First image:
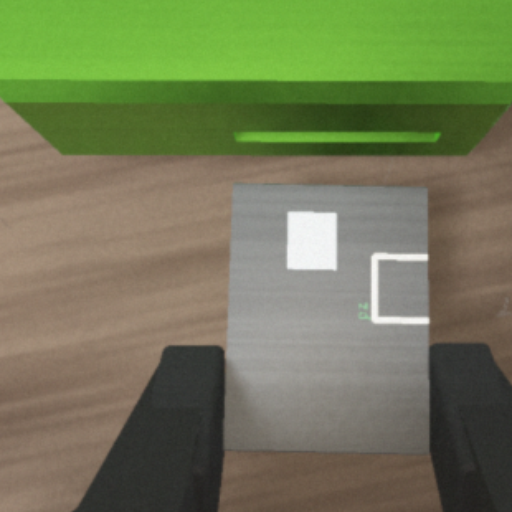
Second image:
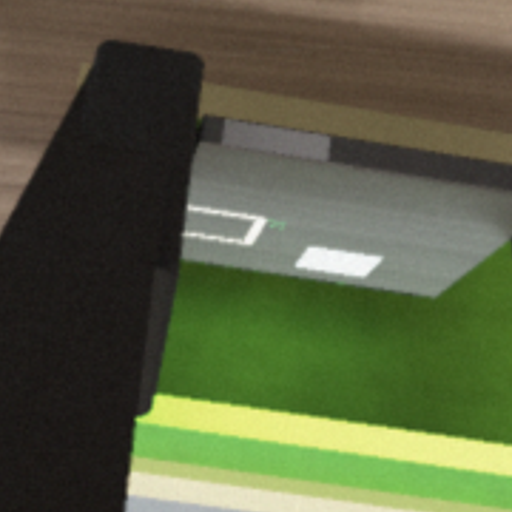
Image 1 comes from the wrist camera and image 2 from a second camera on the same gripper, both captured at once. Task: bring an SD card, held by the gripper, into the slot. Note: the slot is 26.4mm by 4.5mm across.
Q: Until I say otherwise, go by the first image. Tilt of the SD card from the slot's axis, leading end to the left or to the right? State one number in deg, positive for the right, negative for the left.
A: 1
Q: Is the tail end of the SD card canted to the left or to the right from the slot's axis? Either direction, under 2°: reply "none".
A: none
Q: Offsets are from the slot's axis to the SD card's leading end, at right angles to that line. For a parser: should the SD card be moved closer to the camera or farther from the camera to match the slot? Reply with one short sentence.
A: It should be moved farther from the camera.
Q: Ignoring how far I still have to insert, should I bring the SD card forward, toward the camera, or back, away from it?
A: I should bring it back.
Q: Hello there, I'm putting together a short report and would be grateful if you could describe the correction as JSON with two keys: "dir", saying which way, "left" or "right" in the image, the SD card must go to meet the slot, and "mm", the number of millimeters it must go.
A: {"dir": "right", "mm": 1}
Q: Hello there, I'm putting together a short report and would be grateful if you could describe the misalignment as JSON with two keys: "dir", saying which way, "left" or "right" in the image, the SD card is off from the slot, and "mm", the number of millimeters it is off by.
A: {"dir": "left", "mm": 1}
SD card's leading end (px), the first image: x=329, y=186
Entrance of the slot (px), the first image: x=336, y=137
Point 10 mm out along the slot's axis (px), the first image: x=337, y=213
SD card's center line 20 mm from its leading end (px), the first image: x=327, y=348
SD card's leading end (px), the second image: x=298, y=264
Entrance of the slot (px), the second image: x=278, y=249
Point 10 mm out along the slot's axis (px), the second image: x=295, y=221
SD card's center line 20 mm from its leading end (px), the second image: x=345, y=204
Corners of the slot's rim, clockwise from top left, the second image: x=138, y=201, x=422, y=246, x=418, y=296, x=129, y=251
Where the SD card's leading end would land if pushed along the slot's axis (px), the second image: x=286, y=282
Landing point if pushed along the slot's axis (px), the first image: x=329, y=131
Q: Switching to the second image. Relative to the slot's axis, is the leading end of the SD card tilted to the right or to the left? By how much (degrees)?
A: 1° left
